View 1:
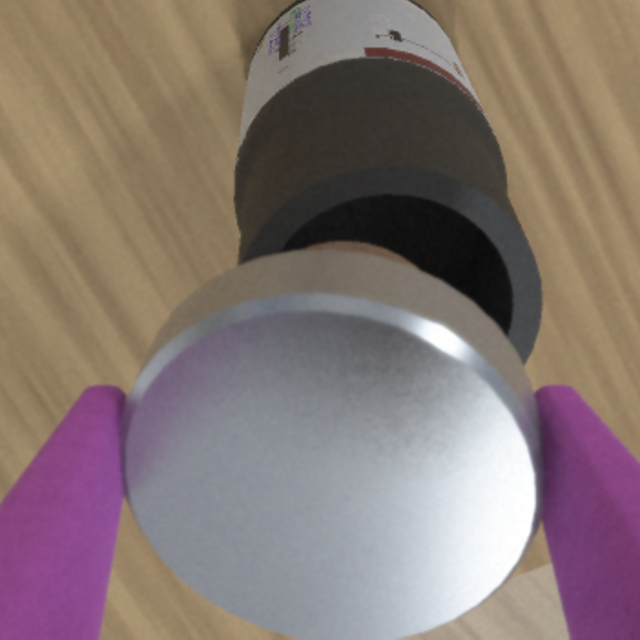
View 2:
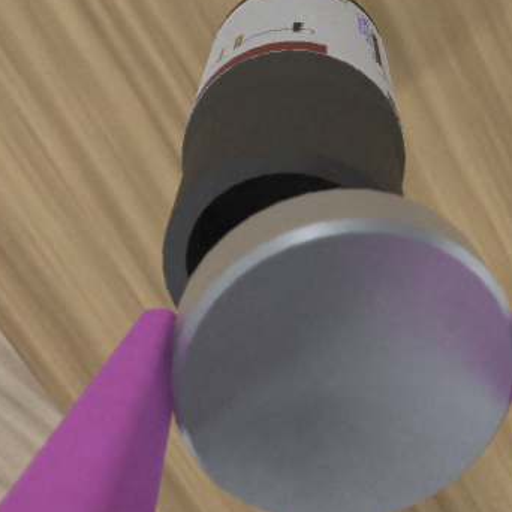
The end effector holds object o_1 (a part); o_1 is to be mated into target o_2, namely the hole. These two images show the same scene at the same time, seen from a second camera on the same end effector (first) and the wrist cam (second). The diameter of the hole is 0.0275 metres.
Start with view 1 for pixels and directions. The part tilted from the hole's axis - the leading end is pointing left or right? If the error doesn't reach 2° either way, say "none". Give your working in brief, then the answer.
Leading end at [348, 329]
20 mm back along its center line: [330, 453]
If it were straight, that would be at [358, 443]
The difference has a component of 29.3 px left
At about 11.04 px/mm, that's 29.3 / 11.04 = 2.7 mm
Its rear end leans asin(2.7 / 20) = 8° that way, so its leading end points right
Answer: right
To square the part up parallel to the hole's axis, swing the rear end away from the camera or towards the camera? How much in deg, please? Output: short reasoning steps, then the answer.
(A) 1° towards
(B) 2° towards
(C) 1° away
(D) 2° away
Leading end at [348, 329]
20 mm back along its center line: [330, 453]
If it were straight, that would be at [358, 443]
The difference has a component of 8.0 px away from the camera
At about 9.43 px/mm, that's 8.0 / 9.43 = 0.8 mm
Its rear end leans asin(0.8 / 20) = 2° that way, so its leading end points towards the camera
Answer: B
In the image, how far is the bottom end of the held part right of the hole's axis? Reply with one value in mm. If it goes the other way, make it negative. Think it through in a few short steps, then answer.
Leading end at [348, 329], hole at [387, 310]
Gap along the axis ≈ 2.8 mm
Pushed straight in, it lands at [347, 316]
Its miss has a component of 40.5 px left
Scale that way ≈ 9.14 px/mm
Offset = 40.5 / 9.14 = 4.4 mm
Answer: -4.4
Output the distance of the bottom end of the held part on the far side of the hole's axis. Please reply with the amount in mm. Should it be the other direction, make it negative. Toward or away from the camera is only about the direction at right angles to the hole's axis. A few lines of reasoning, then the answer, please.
View 1: leading end at [348, 329], hole at [387, 310]
View 2: leading end at [320, 270], hole at [288, 264]
Let g be the gap along the axis, d the offset away from view 1's camera, and s the offset to the right in view 1
s ≈ -4.4 mm
In view 1 it looks 1.5 mm out along the axis: 0.49 g + 0.87 d + 0.03 s = 1.5
In view 2 it looks 0.6 mm out along the axis: 0.53 g - 0.83 d + 0.15 s = 0.6
Solving: g = 2.8 mm, d = 0.3 mm
Answer: 0.3
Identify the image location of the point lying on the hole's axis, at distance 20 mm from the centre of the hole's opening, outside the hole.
[404, 417]
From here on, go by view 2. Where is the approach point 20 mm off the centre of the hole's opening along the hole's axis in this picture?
[282, 359]
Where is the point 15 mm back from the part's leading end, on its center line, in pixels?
[337, 334]
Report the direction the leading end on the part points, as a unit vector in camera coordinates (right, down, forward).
[-0.13, -0.29, 0.95]
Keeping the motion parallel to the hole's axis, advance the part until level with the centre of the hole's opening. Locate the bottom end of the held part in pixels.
[320, 258]
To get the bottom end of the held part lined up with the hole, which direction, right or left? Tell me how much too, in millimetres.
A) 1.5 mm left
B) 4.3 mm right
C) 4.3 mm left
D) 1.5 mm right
C
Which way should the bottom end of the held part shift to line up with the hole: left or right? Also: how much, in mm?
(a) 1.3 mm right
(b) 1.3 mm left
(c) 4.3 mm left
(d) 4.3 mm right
c
